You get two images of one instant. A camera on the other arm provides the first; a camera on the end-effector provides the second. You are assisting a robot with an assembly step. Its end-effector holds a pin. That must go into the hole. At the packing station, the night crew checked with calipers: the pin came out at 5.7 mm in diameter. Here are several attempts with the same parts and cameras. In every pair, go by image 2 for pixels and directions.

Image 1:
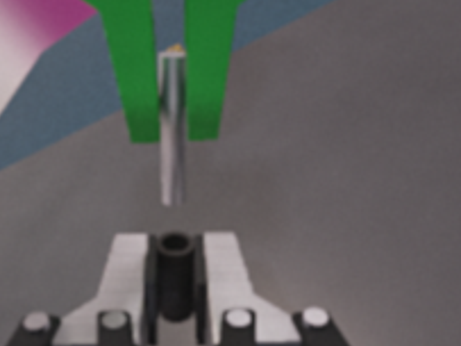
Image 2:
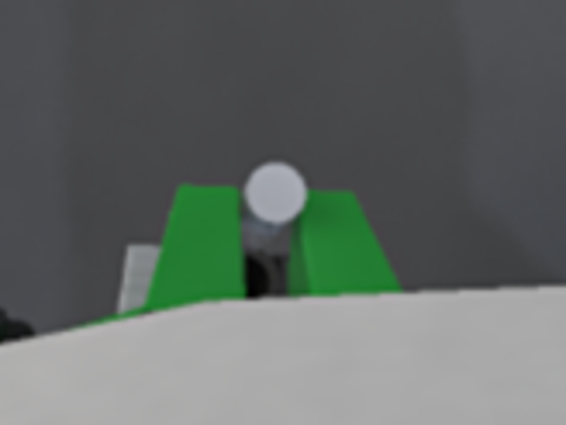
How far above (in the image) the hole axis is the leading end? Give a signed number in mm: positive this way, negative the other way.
7
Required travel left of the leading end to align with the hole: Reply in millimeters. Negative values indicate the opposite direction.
0
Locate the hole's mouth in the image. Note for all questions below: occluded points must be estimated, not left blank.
(243, 282)

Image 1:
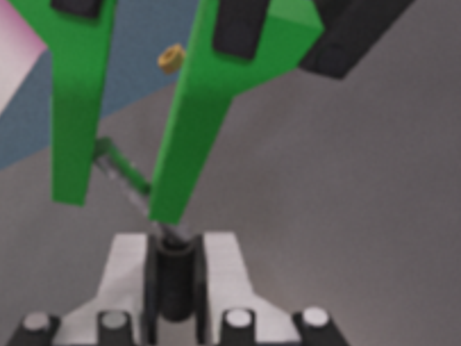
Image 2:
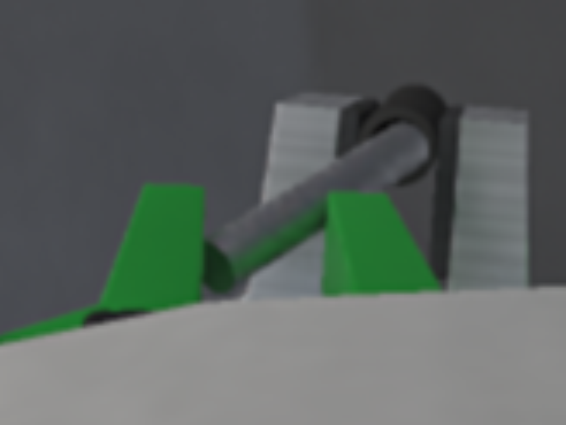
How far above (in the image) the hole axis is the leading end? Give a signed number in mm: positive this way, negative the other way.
0
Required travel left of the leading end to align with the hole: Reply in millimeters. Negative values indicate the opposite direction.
1
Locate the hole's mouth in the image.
(397, 146)
